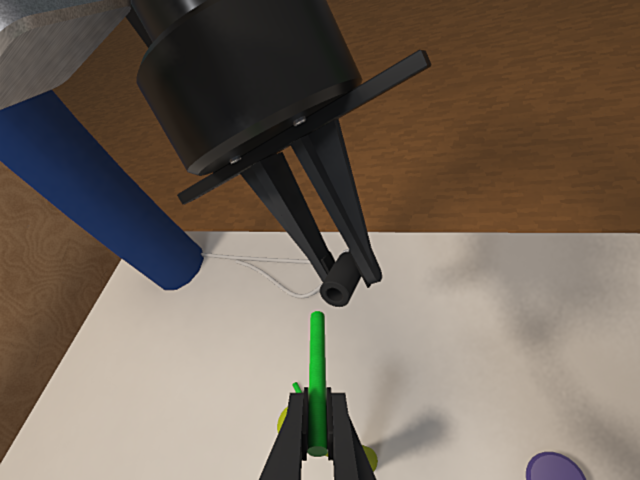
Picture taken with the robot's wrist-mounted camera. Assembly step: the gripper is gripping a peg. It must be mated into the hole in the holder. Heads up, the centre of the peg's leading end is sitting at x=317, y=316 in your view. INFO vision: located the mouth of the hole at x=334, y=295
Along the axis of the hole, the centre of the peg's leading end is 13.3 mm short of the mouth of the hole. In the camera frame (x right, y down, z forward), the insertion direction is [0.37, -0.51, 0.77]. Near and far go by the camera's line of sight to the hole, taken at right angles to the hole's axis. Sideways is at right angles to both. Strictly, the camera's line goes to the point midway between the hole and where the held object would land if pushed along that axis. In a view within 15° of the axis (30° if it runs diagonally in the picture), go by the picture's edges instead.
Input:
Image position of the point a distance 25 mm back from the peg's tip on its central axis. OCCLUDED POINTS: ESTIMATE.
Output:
x=317, y=370
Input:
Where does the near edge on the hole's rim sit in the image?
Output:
x=337, y=289
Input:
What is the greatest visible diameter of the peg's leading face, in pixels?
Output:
15
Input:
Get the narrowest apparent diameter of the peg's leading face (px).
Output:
11
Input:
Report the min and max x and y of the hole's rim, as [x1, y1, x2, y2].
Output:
[326, 288, 342, 302]
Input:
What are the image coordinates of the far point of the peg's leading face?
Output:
x=315, y=321
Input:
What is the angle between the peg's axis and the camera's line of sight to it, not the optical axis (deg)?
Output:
44
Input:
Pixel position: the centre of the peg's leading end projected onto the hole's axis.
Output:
x=322, y=316
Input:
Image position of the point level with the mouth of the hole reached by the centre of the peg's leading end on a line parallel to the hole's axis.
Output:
x=329, y=294
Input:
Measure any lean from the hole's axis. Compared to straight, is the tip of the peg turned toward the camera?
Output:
No
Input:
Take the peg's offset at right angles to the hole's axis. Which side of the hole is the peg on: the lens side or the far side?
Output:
the far side
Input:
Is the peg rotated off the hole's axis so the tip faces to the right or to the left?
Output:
left
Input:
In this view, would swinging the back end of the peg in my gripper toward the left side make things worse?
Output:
No
